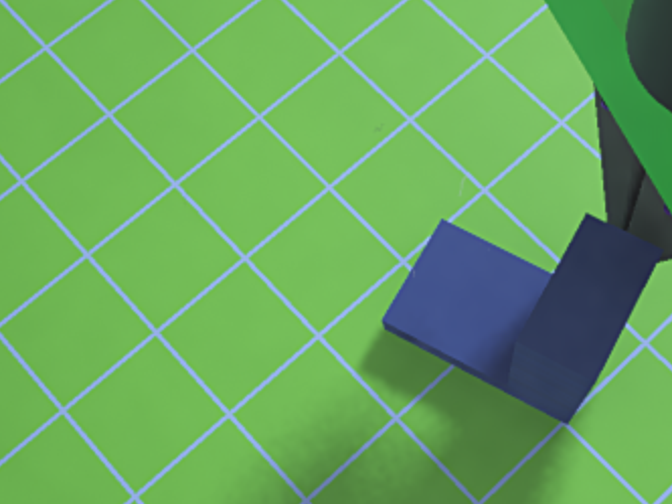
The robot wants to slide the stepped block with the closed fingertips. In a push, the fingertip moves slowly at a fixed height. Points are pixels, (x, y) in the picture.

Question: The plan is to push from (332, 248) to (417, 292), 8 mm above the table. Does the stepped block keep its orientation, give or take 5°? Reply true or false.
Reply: true
